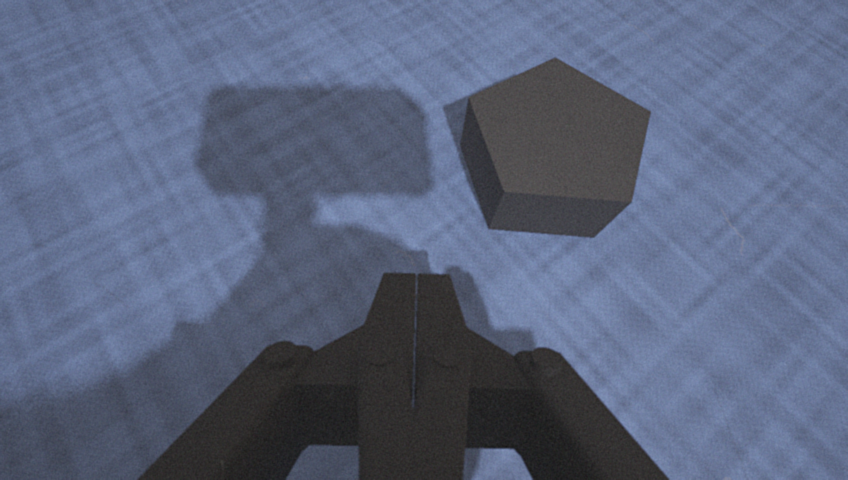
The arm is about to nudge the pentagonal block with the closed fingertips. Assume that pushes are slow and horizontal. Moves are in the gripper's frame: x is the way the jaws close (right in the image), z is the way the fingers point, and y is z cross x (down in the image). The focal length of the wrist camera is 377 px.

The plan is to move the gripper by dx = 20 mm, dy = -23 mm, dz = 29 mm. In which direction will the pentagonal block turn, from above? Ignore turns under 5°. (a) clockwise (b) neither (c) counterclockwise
a

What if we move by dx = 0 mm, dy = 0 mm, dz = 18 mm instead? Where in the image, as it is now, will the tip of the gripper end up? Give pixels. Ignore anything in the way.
(417, 259)

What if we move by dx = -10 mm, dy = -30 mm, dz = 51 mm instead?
(389, 122)
